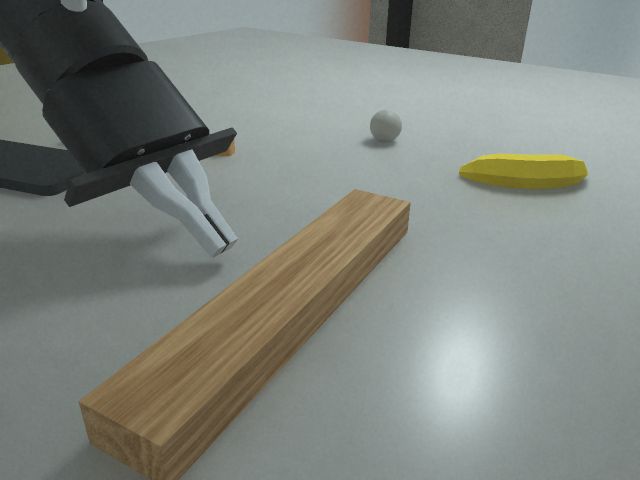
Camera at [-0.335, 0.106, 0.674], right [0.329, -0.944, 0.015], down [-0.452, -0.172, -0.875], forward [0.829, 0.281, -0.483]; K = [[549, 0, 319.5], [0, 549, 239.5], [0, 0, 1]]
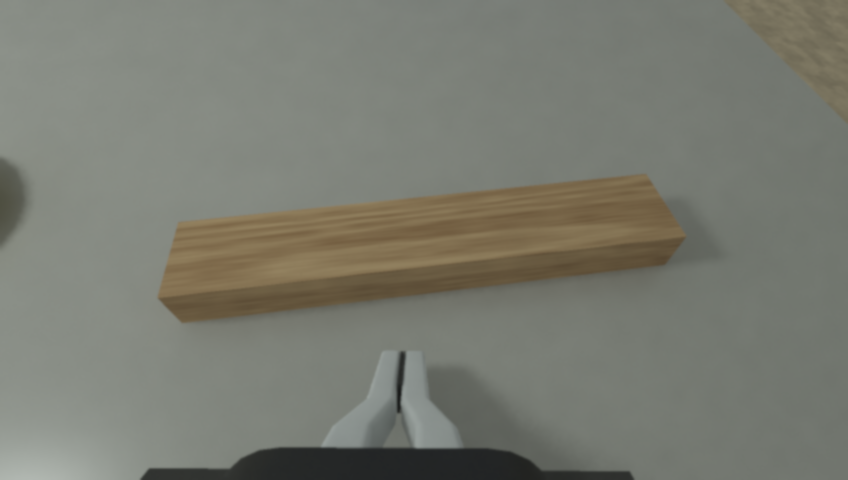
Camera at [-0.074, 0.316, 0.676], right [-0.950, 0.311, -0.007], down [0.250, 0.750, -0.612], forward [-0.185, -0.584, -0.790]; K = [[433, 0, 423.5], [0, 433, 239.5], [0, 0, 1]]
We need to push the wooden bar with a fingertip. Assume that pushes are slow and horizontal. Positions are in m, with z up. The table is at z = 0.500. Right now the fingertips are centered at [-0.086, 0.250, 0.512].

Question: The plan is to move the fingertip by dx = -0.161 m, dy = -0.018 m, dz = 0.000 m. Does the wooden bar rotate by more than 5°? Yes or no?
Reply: No

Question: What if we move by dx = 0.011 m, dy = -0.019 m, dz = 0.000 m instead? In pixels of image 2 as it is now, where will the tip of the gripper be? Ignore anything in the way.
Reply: [364, 329]

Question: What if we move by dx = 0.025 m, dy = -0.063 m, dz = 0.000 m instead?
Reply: [314, 257]

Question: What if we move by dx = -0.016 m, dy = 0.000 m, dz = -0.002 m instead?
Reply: [440, 354]

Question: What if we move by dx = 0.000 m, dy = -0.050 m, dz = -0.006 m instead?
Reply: [374, 272]

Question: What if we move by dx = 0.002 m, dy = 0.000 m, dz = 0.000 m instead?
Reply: [398, 365]

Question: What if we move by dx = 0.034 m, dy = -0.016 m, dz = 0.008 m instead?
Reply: [306, 346]
